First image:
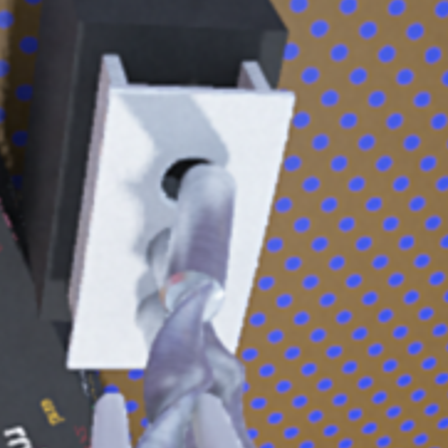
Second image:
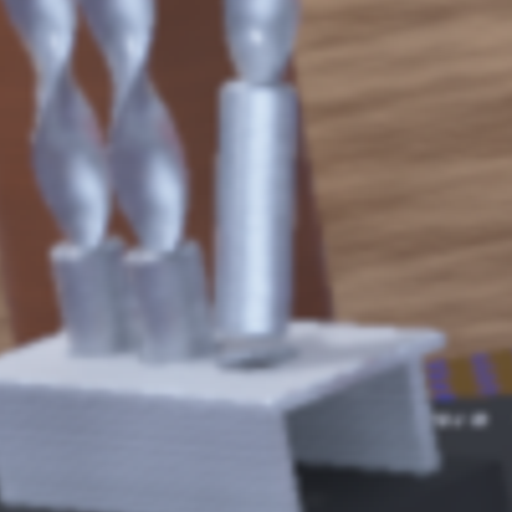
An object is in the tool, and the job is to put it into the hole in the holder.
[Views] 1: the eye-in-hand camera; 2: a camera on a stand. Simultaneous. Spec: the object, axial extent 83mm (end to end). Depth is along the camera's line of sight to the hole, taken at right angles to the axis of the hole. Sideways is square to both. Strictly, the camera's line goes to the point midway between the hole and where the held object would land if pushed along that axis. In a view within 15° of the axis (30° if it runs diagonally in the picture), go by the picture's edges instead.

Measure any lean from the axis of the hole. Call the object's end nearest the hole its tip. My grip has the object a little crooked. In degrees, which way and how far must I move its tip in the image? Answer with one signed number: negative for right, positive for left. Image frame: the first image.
15°

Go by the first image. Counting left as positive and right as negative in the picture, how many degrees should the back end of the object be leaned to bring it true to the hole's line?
-15°

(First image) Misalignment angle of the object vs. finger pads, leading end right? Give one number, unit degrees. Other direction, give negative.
12

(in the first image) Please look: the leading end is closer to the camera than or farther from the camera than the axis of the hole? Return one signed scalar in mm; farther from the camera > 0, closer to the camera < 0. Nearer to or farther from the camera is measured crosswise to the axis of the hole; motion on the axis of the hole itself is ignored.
-1

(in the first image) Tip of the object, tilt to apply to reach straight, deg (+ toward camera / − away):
7°
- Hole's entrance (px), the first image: (190, 183)
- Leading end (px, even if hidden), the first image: (209, 185)
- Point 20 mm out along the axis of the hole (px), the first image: (211, 243)
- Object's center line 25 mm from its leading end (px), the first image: (198, 260)
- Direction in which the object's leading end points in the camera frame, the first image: [0.24, -0.43, 0.87]
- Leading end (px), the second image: (250, 338)
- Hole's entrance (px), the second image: (258, 358)
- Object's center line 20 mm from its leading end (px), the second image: (255, 202)
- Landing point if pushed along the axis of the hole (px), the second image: (255, 364)
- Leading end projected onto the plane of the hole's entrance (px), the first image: (205, 174)

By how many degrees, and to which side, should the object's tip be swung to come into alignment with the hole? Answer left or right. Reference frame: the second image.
12 degrees, right

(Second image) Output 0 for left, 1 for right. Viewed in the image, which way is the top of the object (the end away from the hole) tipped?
1

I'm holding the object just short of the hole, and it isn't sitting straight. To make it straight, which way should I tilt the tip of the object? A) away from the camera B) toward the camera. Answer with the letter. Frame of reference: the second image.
A

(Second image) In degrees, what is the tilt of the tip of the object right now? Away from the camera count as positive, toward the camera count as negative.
-12°

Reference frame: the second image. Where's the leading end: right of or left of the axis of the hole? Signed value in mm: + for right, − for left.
-1
